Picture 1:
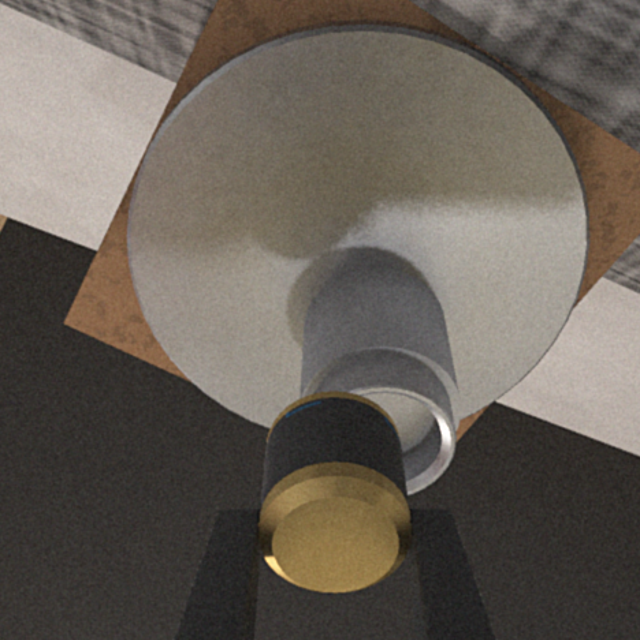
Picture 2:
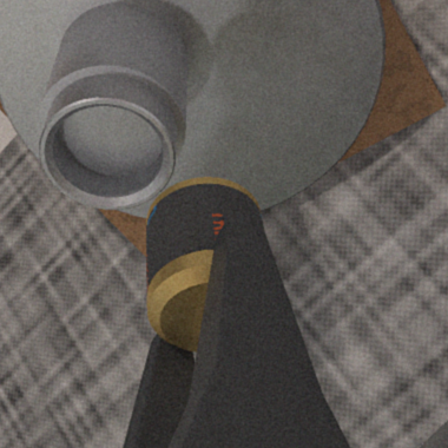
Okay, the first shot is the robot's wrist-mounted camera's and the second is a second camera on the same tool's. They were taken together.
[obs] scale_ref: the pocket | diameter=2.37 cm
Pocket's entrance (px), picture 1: (382, 446)
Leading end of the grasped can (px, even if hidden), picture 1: (333, 440)
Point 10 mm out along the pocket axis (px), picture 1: (384, 480)
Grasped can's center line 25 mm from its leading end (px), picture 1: (335, 542)
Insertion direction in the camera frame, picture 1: [0.00, -0.61, 0.79]
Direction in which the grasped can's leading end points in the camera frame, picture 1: [-0.01, -0.55, 0.84]
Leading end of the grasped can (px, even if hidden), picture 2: (203, 214)
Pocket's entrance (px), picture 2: (107, 157)
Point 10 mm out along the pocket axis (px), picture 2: (102, 186)
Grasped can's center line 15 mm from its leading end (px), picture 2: (208, 271)
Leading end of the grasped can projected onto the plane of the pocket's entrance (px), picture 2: (203, 153)
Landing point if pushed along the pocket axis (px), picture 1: (333, 369)

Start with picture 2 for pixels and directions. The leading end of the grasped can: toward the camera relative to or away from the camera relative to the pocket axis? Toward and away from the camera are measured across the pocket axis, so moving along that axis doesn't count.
Toward

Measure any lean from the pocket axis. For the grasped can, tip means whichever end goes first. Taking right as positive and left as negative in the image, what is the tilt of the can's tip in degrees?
-3.9°

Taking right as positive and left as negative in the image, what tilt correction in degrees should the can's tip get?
3.9°

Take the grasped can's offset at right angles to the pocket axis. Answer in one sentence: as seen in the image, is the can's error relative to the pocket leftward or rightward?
Its error is rightward.

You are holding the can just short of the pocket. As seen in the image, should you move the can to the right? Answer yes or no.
No

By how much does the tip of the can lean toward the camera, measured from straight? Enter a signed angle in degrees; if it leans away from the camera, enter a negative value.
2.0°

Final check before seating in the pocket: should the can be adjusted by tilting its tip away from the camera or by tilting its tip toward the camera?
It should be adjusted by tilting its tip 2.0° away from the camera.

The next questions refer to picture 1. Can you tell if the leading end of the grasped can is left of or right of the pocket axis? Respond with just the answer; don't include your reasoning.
Left

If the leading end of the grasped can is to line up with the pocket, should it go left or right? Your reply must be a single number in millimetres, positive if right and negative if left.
8.6

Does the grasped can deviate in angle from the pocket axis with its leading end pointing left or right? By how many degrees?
Left, 0.9°
